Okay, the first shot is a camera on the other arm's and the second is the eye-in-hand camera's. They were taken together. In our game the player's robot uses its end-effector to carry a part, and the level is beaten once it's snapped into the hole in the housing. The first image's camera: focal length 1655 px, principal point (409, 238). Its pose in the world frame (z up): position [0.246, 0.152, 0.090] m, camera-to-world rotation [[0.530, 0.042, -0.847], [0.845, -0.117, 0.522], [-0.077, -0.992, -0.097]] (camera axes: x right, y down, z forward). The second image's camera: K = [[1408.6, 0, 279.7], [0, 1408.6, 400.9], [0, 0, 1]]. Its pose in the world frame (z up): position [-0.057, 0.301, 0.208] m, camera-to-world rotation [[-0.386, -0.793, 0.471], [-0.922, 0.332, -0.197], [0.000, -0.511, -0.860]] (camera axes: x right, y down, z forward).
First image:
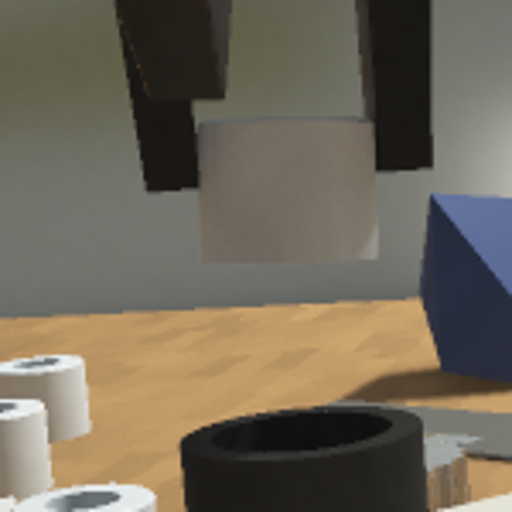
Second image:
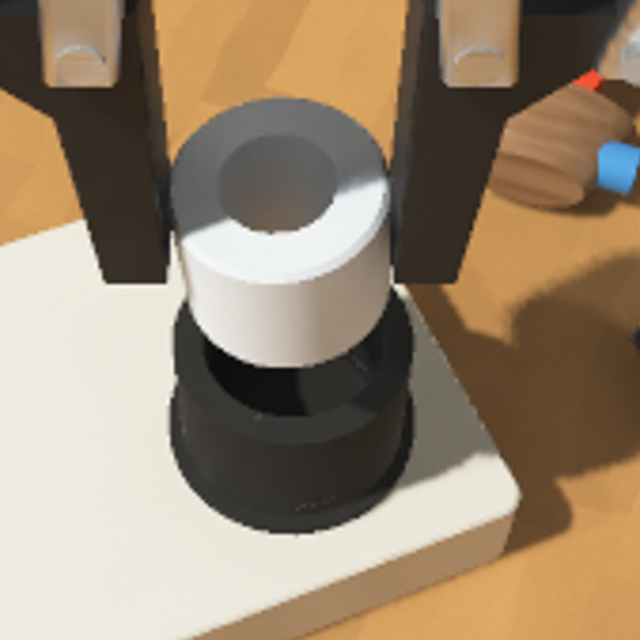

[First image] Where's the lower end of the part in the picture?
(288, 259)
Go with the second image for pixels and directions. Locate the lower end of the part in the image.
(288, 277)
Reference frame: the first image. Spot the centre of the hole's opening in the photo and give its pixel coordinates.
(301, 431)
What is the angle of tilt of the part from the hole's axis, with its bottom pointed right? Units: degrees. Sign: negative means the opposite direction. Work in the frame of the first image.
-4
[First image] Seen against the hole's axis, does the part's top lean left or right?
right
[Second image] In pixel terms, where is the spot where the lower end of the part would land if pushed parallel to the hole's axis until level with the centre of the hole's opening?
(287, 377)
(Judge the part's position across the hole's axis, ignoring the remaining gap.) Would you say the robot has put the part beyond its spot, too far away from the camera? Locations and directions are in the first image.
Yes
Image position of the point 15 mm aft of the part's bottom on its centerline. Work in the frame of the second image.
(280, 208)
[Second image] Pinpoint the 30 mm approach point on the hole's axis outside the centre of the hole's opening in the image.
(294, 203)
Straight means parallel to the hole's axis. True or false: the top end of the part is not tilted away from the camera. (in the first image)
False
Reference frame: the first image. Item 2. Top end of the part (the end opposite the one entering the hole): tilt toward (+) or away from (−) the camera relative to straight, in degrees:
-4°
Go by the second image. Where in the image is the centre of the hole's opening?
(292, 338)
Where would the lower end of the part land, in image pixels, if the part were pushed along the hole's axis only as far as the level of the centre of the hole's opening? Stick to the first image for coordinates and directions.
(302, 421)
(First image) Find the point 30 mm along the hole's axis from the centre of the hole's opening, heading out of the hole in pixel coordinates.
(283, 219)
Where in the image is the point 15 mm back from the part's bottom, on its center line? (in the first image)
(286, 154)
